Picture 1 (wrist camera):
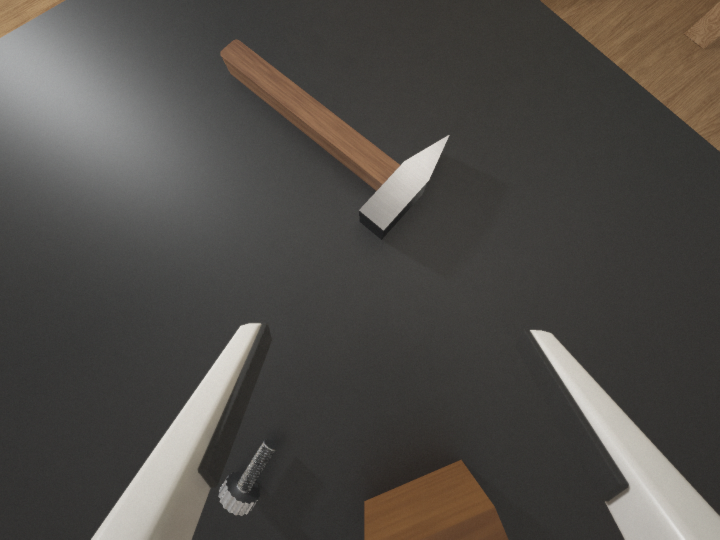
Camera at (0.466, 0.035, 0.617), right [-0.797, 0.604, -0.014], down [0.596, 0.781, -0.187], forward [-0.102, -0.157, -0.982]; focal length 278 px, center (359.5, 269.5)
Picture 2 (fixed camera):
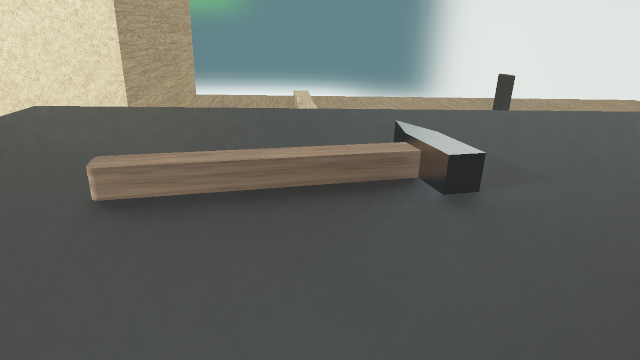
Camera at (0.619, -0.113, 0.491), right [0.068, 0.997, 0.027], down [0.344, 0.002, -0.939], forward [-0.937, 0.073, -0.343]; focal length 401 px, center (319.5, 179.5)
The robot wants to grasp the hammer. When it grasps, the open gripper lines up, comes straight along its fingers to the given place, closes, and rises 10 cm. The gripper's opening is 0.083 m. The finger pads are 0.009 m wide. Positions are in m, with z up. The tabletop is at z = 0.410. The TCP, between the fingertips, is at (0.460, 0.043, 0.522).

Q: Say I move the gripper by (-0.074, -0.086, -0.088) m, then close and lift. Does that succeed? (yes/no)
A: no

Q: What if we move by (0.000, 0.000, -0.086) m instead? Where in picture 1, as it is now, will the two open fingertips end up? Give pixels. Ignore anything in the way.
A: (314, 327) and (444, 330)

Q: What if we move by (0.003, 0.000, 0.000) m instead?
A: (263, 336) and (512, 342)

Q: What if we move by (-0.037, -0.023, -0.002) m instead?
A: (319, 219) and (546, 223)

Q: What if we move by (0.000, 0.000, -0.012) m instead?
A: (281, 330) and (500, 335)

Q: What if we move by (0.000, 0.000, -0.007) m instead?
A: (276, 330) and (507, 336)

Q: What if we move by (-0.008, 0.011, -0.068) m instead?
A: (331, 334) and (477, 338)

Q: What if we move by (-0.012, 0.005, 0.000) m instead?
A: (309, 321) and (556, 327)

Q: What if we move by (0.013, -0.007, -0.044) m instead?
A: (271, 333) and (440, 337)
